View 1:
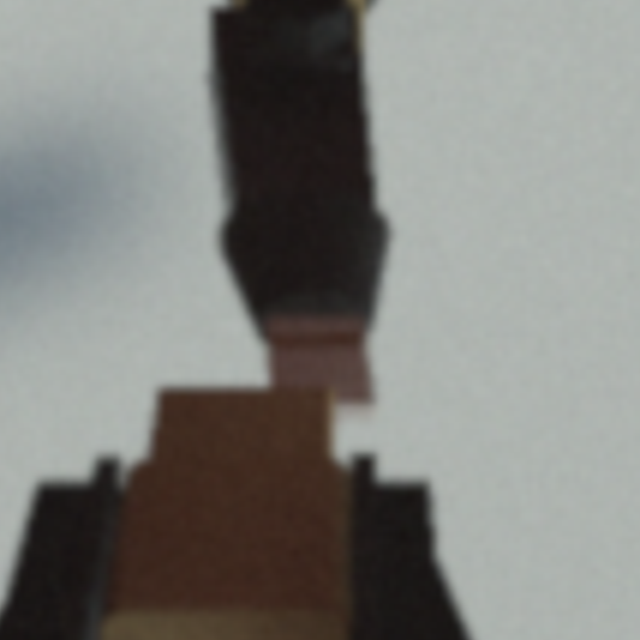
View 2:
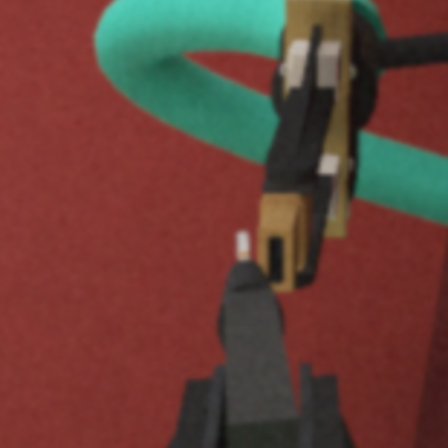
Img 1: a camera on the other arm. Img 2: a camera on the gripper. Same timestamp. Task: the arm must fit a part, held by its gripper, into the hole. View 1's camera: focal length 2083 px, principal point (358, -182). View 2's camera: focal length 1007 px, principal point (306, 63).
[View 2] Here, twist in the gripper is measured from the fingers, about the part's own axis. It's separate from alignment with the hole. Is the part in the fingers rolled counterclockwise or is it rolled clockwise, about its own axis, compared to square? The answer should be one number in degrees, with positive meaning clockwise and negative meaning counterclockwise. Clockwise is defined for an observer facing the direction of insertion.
-0.3
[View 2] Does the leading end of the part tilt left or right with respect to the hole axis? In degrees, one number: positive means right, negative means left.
-12.5
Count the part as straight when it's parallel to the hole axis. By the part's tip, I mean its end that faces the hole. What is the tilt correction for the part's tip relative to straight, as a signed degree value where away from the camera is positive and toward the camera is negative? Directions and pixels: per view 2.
+1.5°
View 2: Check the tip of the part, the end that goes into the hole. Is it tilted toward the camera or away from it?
Toward the camera
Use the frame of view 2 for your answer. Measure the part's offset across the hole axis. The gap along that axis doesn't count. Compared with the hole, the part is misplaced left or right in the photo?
Left
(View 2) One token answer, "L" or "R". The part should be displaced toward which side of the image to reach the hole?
R
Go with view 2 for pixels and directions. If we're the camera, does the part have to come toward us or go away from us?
away from us
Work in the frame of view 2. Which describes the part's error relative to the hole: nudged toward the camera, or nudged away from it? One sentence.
It's nudged toward the camera.
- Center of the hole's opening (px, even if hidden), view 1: (246, 423)
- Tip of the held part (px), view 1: (324, 413)
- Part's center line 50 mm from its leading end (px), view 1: (292, 131)
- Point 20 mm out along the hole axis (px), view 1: (254, 322)
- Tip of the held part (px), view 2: (243, 252)
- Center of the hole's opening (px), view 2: (275, 260)
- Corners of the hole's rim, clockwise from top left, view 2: (268, 236), (283, 237), (283, 283), (268, 282)
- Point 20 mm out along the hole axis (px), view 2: (265, 299)
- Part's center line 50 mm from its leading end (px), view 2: (257, 391)
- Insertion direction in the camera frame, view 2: [0.09, -0.26, 0.96]
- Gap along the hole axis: 12 mm
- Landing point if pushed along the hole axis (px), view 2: (251, 231)
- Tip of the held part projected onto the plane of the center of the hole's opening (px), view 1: (323, 478)
